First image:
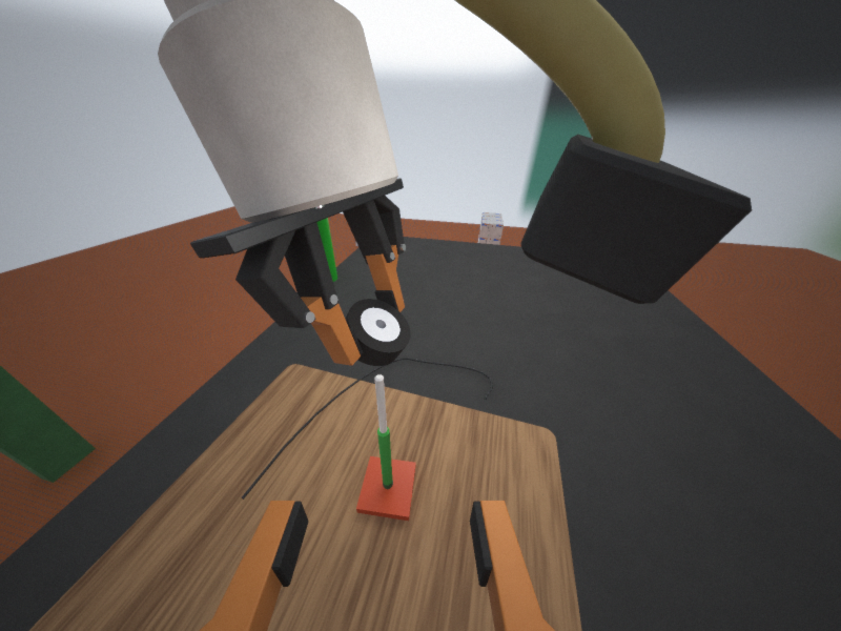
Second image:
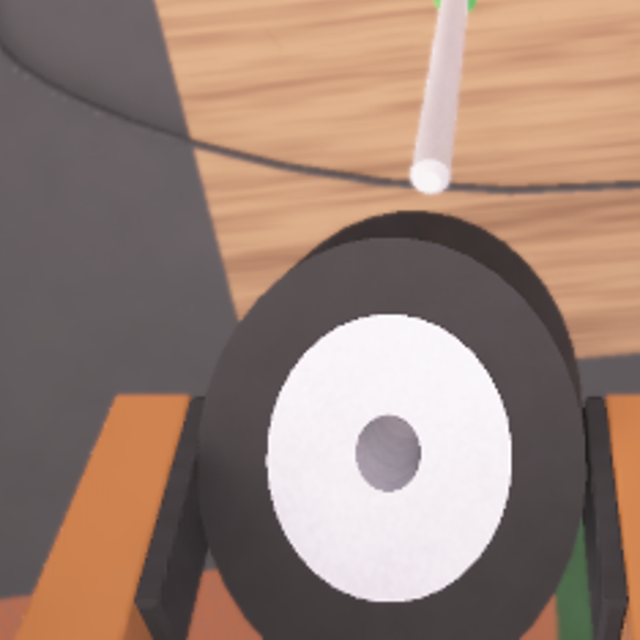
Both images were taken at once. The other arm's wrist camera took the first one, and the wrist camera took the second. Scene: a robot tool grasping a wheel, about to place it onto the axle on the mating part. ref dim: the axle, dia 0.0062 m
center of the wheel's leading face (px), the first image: (371, 338)
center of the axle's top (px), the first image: (378, 376)
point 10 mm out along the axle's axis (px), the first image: (378, 366)
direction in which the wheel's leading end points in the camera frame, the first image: [-0.48, 0.63, 0.61]
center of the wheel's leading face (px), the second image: (412, 391)
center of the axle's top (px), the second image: (429, 182)
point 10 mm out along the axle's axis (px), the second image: (423, 228)
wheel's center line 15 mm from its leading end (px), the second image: (388, 451)
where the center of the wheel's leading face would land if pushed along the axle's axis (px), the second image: (436, 197)
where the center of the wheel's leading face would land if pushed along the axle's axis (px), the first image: (374, 376)

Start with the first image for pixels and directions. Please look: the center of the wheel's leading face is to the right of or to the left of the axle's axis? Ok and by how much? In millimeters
left, 3 mm

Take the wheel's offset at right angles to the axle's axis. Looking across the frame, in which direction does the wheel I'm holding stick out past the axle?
To the left.

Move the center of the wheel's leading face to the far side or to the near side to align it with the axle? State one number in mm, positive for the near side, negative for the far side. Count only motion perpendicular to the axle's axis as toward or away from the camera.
1

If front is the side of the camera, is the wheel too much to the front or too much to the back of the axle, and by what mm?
Too much to the back, 1 mm.

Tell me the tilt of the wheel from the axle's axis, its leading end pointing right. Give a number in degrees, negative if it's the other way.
-25

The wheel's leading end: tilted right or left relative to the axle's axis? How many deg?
left, 25°

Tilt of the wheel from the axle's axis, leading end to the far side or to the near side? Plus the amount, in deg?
far side, 15°

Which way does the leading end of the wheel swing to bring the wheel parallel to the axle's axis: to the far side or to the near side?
near side

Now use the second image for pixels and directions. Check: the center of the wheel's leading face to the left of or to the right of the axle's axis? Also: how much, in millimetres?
right, 1 mm
